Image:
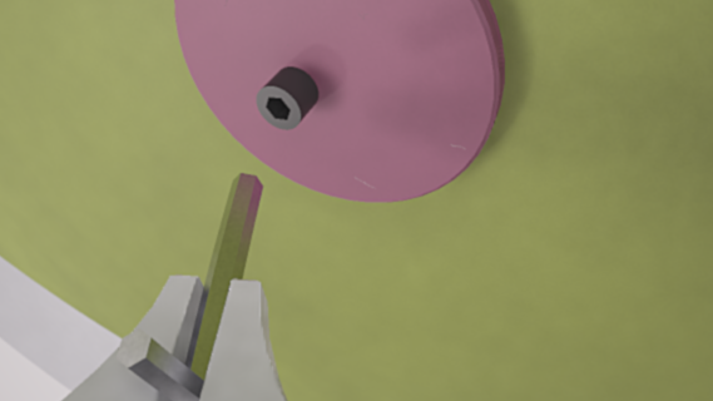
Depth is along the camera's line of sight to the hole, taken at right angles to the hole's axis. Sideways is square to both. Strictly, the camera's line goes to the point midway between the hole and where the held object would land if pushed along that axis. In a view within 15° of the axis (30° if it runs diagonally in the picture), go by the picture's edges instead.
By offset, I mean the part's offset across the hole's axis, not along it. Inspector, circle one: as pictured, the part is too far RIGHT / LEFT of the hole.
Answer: Right
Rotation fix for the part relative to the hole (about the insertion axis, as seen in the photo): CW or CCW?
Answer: CCW
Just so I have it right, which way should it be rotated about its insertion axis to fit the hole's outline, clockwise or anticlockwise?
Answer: Anticlockwise
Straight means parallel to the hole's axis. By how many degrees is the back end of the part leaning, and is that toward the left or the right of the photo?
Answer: 18.1°, toward the right.
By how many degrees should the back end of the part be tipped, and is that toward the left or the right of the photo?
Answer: 18.1°, toward the left.
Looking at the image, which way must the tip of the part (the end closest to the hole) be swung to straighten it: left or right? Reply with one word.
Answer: right
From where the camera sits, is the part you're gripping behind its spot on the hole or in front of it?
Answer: Behind
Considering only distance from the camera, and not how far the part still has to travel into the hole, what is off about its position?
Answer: It is too far from the camera
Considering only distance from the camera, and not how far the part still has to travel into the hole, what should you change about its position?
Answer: Move it closer to the camera
